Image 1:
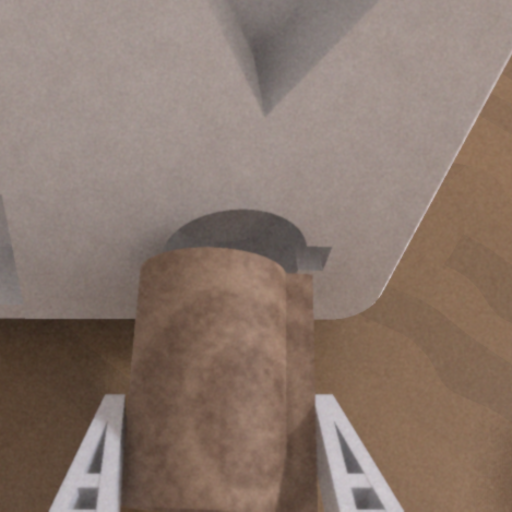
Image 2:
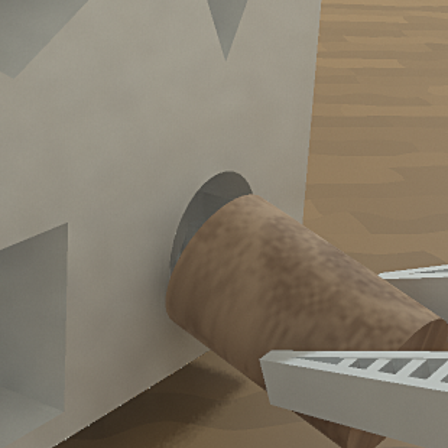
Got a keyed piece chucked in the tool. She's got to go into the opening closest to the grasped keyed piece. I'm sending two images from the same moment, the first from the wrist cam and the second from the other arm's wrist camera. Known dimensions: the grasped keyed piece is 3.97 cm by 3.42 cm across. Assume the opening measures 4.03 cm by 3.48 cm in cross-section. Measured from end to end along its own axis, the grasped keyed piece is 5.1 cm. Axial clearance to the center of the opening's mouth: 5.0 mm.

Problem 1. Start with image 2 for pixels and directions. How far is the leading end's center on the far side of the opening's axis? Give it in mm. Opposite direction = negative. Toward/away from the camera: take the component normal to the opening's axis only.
-5
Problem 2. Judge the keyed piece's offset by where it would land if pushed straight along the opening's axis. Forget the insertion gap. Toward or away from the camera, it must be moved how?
Away from the camera
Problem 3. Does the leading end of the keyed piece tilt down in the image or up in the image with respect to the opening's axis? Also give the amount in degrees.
up, 16.2°
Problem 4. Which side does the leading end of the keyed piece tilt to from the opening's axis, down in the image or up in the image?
up
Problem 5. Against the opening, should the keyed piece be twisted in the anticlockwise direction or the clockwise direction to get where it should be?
clockwise
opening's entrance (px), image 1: [233, 257]
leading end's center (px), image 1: [212, 276]
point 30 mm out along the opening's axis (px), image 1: [247, 370]
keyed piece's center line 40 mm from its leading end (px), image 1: [205, 454]
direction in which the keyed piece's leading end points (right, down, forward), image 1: [0.06, -0.92, 0.39]
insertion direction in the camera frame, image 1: [-0.04, -0.78, 0.62]
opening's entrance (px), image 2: [214, 244]
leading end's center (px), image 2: [219, 260]
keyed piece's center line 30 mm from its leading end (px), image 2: [321, 332]
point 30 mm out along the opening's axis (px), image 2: [327, 279]
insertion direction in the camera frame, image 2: [-0.87, -0.23, 0.44]
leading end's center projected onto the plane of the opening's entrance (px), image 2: [200, 254]
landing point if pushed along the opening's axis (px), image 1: [211, 259]
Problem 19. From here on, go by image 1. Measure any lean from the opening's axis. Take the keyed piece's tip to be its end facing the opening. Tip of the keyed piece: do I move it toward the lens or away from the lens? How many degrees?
Away from the lens, 14.8°
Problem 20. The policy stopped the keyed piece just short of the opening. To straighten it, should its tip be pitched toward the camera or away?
Its tip should be pitched away from the camera.
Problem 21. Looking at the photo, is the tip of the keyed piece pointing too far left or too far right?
It's pointing too far right.
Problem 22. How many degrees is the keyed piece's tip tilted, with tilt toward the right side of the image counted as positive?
7.3°
